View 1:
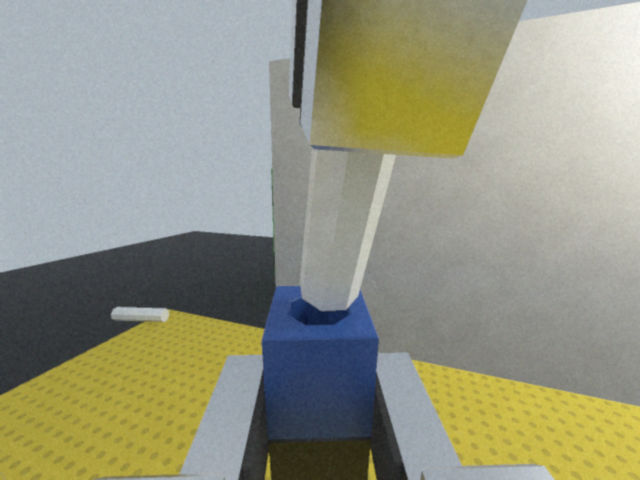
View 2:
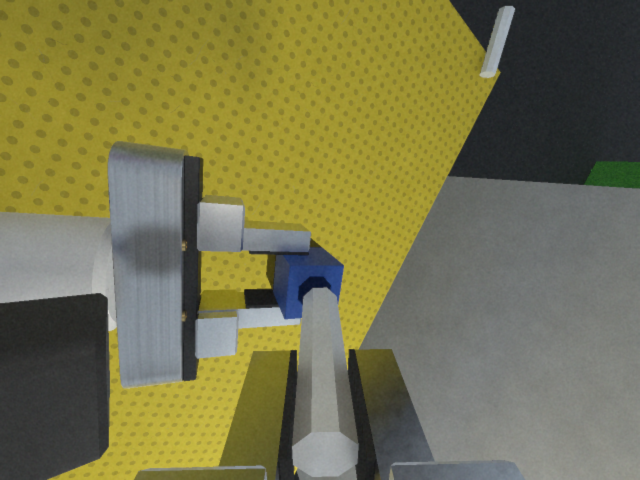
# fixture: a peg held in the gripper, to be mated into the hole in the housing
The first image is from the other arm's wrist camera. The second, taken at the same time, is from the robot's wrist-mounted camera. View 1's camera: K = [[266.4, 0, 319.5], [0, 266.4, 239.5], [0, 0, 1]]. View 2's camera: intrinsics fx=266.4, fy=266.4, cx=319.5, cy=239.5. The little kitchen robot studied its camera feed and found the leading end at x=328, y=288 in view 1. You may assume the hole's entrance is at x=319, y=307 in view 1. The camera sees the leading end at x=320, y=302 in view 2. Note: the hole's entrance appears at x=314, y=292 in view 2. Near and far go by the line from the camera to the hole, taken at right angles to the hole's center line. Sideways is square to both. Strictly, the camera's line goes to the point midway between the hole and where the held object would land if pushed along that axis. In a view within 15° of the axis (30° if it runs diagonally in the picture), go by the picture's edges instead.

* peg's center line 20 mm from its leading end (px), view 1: x=339, y=226
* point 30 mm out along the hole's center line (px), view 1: x=319, y=197
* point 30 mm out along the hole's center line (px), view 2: x=341, y=327
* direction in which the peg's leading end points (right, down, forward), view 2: [-0.02, -0.33, 0.94]
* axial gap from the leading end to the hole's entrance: 5.0 mm
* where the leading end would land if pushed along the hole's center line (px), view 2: x=316, y=297
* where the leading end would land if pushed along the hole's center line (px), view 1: x=328, y=305
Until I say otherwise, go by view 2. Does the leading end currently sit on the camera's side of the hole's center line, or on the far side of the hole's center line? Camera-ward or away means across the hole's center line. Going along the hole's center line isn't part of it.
far side
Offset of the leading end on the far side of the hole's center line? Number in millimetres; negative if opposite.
2.7
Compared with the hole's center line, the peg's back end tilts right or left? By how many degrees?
17° left
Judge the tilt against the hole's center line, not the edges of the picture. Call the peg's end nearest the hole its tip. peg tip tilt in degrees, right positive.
17
